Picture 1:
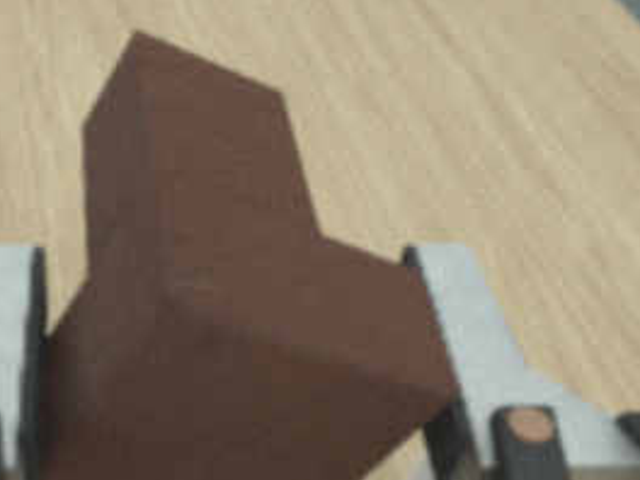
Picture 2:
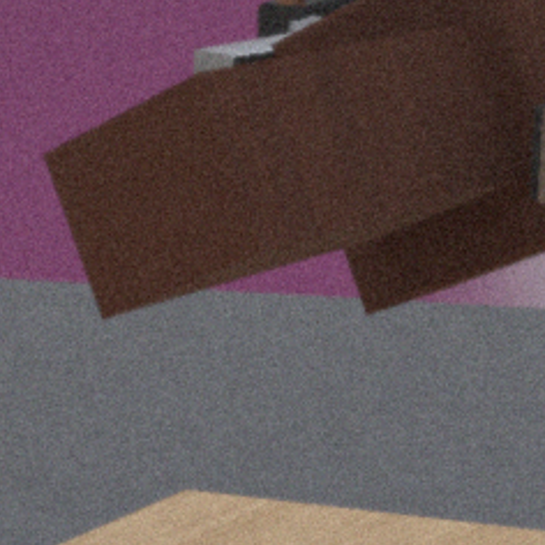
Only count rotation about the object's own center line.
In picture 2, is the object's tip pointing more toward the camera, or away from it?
Toward
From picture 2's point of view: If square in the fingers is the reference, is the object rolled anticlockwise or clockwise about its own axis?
Anticlockwise
